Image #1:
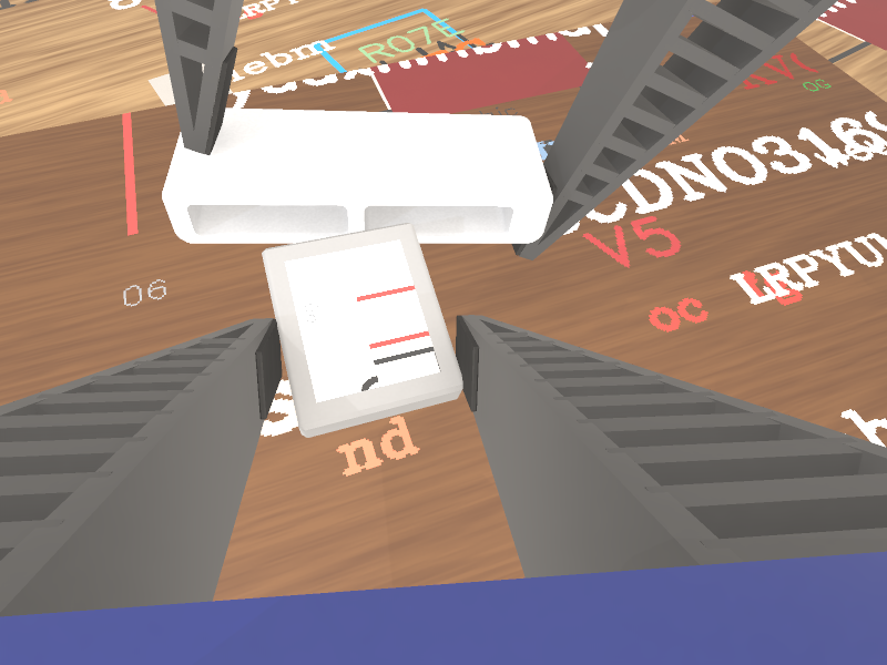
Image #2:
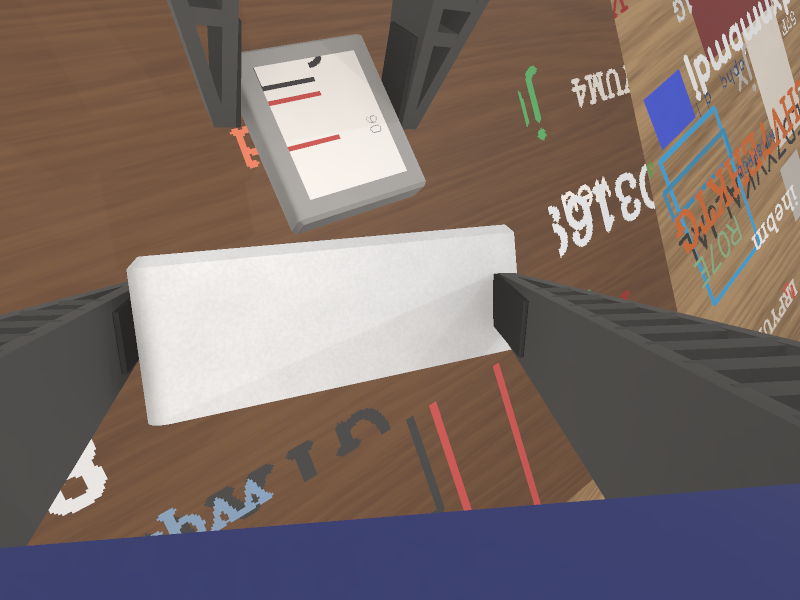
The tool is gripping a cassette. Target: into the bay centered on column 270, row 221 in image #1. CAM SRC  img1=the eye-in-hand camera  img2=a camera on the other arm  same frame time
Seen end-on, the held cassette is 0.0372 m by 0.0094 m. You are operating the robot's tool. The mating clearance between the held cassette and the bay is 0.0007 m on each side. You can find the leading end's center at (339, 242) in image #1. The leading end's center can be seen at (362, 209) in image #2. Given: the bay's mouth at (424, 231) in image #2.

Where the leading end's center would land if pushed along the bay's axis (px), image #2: (365, 237)
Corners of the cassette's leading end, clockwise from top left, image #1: (265, 248), (408, 222), (406, 237), (269, 263)
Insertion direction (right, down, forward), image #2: [0.09, 0.99, 0.09]
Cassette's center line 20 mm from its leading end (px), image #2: (332, 138)
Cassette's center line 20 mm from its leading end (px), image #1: (358, 314)
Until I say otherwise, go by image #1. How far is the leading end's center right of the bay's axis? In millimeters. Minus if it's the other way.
17.0
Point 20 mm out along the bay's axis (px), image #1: (263, 280)
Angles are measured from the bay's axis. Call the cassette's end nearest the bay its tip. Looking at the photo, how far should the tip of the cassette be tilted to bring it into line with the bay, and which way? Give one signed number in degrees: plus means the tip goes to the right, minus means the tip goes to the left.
15°
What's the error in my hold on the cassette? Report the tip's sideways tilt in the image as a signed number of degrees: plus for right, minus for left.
-15°
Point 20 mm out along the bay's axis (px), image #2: (417, 157)
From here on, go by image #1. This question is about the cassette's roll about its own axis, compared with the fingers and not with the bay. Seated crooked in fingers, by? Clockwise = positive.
+2°
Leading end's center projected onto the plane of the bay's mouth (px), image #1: (339, 223)
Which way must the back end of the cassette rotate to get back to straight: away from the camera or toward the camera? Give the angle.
Toward the camera, 13°
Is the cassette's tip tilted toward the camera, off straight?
Yes.
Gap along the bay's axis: 7.1 mm
